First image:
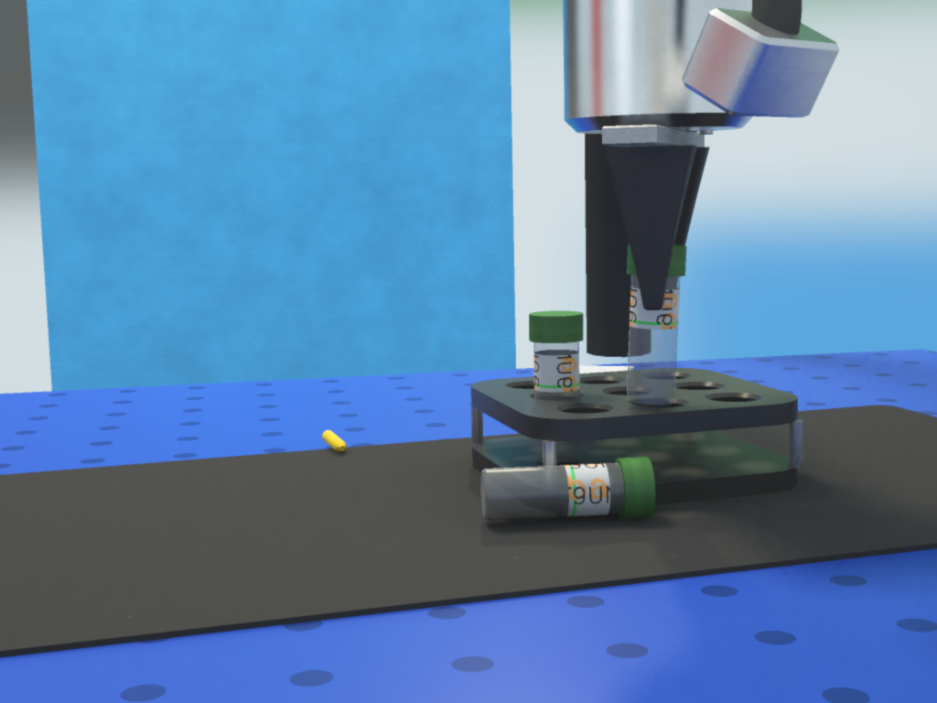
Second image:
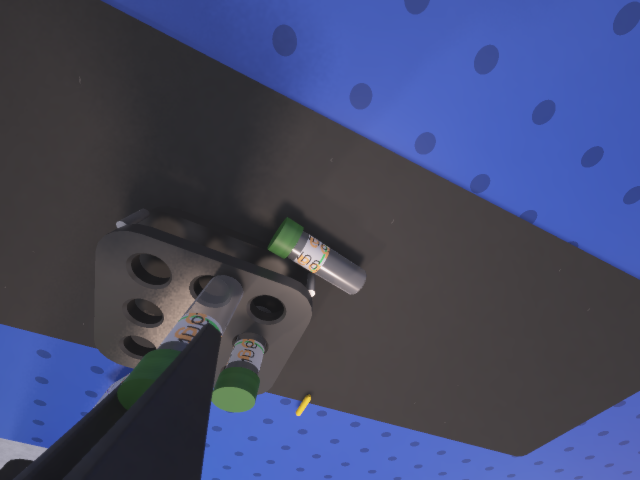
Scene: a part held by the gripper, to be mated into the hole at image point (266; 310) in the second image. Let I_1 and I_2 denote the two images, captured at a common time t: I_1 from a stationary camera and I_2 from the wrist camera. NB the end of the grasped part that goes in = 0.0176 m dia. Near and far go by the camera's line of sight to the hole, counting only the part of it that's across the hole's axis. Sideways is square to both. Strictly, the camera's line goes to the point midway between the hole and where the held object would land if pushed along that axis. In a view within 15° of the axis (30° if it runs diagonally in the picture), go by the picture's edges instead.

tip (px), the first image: [650, 402]
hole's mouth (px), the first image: [585, 408]
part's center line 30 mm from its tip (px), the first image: [653, 321]
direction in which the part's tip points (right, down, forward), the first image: [-0.02, 0.99, 0.15]
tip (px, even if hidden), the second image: [226, 288]
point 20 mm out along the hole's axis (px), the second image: [257, 339]
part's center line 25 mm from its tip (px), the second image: [204, 323]
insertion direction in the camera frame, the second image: [0.00, -0.48, 0.88]
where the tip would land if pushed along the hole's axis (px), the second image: [227, 287]
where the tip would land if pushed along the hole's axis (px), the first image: [650, 406]

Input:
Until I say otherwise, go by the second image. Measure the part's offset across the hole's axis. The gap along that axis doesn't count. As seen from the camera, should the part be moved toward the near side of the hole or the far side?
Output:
far

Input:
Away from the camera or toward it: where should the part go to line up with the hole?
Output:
Away from it

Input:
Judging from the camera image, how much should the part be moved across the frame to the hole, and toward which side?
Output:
23.0 mm toward the right

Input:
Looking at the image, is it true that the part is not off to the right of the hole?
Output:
Yes

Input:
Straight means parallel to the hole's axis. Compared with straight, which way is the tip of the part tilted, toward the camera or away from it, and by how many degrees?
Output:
Away from the camera, 2°

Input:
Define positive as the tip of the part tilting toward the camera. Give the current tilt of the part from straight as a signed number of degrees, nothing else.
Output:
-2

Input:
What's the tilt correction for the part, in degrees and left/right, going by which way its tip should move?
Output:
2° left

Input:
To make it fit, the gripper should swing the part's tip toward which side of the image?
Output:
Left
